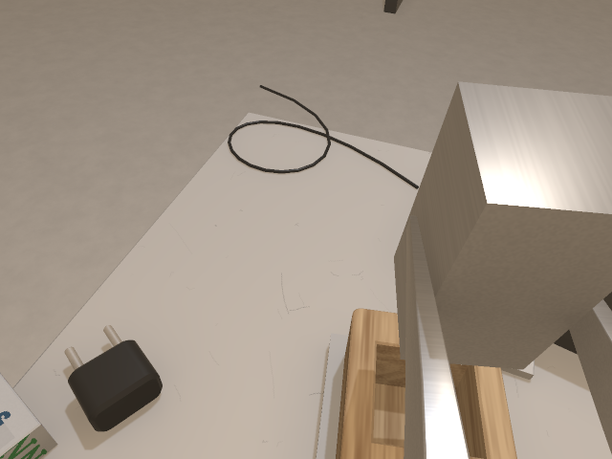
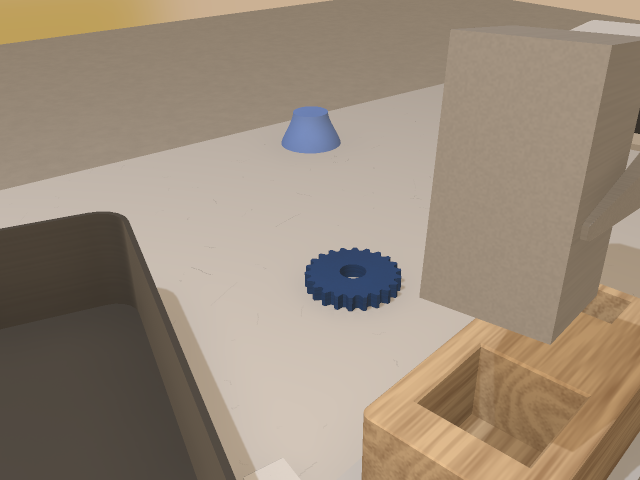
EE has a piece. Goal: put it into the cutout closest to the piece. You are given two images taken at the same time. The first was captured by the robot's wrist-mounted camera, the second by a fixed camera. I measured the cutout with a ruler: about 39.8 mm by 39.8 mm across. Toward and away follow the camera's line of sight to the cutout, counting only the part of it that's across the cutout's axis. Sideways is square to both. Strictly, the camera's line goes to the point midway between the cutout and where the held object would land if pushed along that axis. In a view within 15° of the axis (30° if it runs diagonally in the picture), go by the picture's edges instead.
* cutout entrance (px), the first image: [427, 395]
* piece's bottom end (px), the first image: [453, 309]
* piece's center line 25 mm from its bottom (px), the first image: [480, 267]
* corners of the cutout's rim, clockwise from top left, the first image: [376, 342], [473, 356], [487, 458], [373, 440]
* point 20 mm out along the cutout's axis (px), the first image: [439, 369]
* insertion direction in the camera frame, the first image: [-0.05, 0.72, 0.69]
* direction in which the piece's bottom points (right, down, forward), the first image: [-0.07, 0.62, 0.78]
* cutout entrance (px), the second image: [502, 398]
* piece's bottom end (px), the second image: [509, 296]
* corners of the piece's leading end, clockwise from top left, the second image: [419, 297], [478, 258], [596, 295], [550, 345]
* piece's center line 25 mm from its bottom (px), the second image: [523, 214]
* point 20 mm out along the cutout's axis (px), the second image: [510, 349]
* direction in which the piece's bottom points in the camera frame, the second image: [-0.05, 0.93, 0.37]
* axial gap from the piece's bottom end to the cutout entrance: 44 mm
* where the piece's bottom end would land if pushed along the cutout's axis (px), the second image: [491, 412]
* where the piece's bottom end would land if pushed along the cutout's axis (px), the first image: [424, 375]

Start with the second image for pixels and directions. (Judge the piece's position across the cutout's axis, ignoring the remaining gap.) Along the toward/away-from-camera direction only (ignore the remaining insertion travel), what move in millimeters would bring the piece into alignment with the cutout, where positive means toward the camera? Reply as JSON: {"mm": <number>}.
{"mm": -8}

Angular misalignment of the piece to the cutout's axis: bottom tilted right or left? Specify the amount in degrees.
1 deg left

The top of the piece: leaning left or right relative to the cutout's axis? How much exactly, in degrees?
1 deg right

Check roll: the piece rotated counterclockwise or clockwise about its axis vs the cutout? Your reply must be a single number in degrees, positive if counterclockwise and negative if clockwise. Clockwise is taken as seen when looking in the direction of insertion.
5

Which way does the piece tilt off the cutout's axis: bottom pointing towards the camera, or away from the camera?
towards

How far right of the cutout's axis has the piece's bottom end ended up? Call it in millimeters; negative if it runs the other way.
-3
